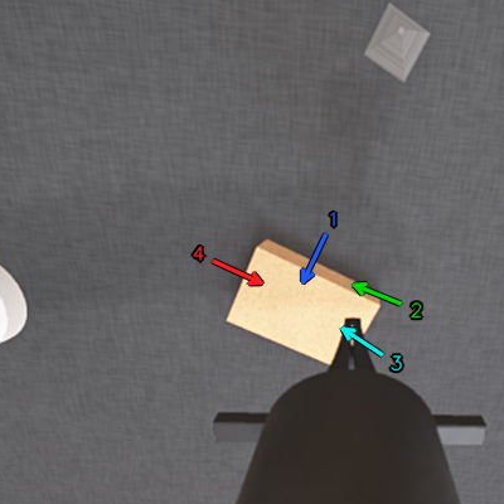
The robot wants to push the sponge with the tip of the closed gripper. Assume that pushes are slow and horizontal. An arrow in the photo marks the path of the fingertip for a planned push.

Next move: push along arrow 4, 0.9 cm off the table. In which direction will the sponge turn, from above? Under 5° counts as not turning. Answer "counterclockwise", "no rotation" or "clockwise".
no rotation
